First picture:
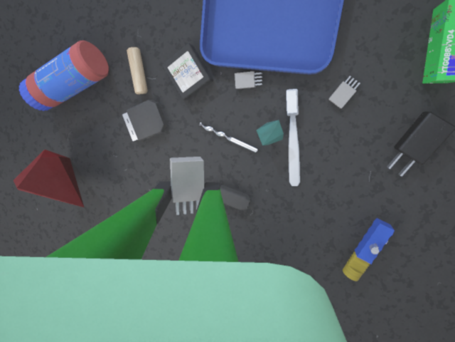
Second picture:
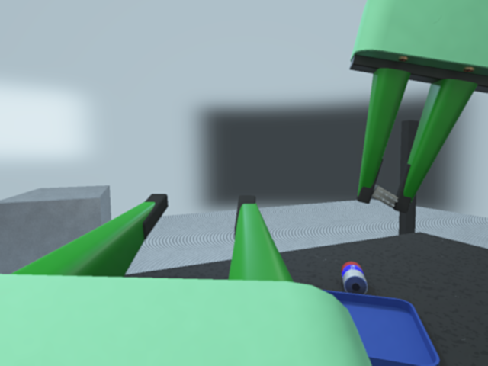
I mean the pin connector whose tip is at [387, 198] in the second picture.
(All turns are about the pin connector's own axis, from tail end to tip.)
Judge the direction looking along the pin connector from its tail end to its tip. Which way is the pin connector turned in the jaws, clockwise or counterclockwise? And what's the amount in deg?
counterclockwise, 18.3°
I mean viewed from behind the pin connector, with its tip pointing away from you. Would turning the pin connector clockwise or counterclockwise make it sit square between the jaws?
clockwise
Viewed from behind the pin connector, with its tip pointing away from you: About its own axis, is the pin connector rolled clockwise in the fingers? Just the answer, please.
no
